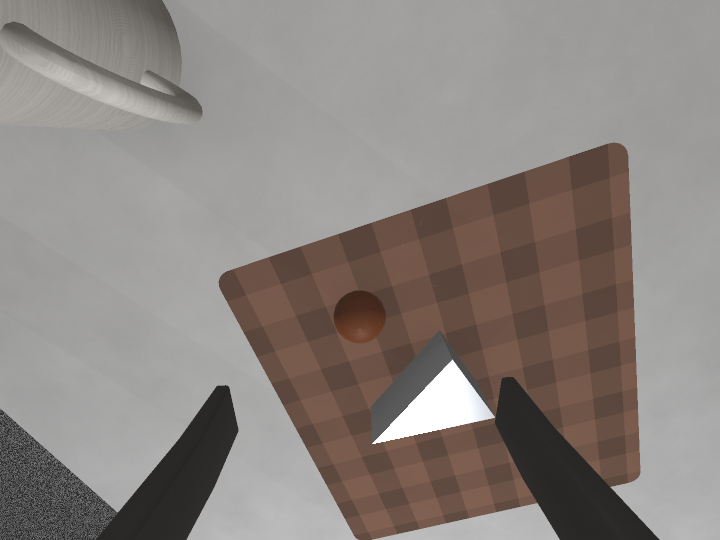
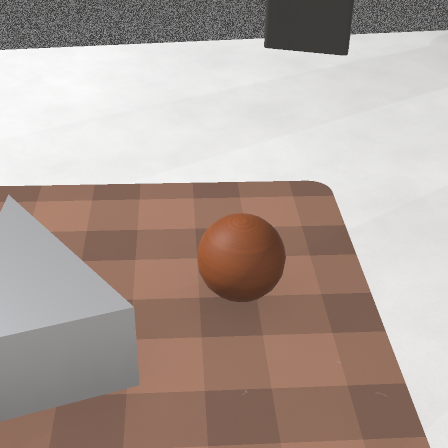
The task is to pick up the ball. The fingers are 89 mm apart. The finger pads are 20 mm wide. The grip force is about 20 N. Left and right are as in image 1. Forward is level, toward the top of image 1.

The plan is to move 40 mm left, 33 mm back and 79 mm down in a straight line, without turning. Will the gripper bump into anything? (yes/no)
no
